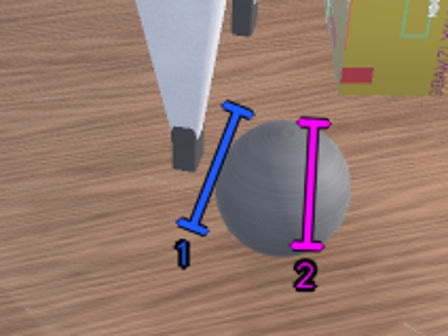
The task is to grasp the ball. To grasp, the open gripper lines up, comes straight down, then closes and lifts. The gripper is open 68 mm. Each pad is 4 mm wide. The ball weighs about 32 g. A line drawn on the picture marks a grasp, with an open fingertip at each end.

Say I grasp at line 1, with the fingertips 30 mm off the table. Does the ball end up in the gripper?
No
